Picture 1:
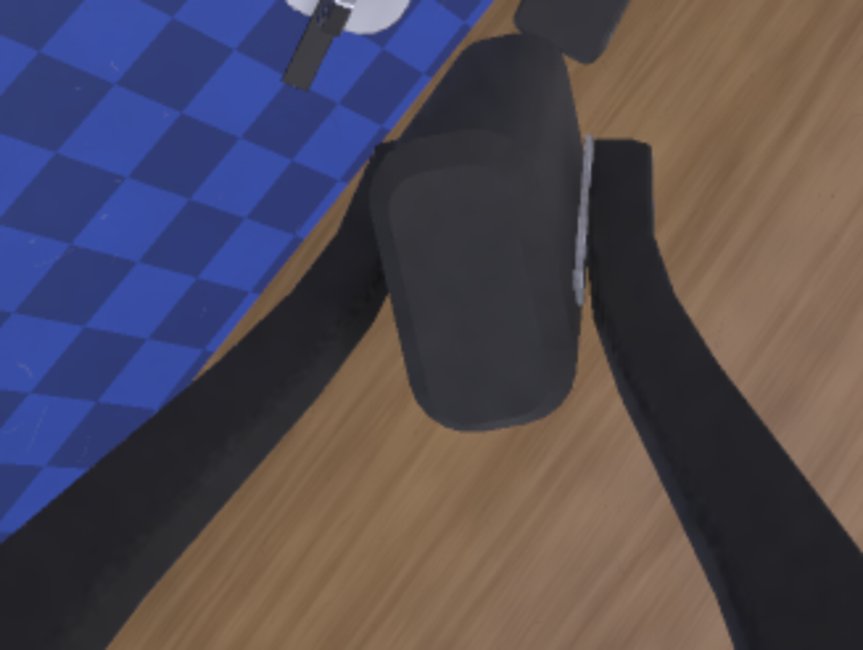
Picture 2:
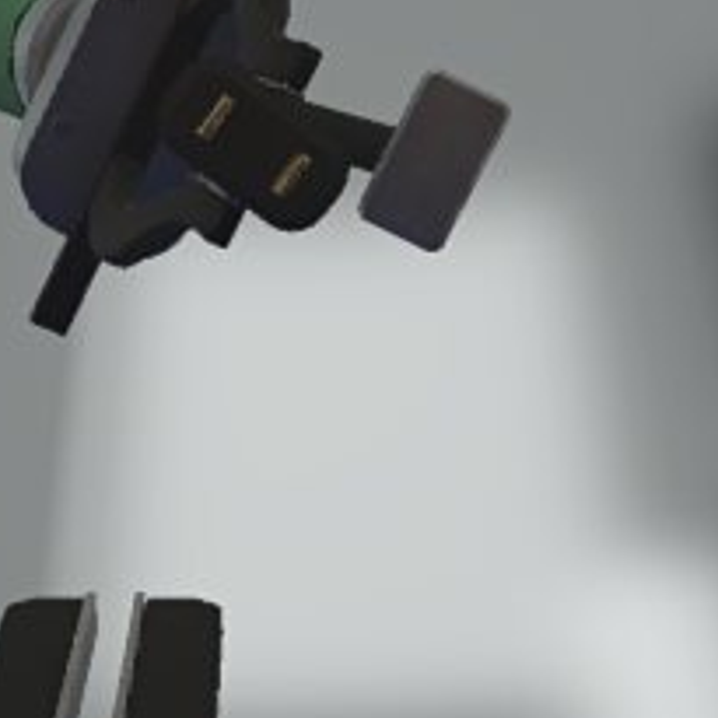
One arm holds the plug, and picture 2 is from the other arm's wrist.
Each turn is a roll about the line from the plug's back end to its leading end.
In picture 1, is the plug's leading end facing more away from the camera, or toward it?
away
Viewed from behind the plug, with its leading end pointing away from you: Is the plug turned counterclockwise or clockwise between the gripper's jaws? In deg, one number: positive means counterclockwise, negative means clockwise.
10.8
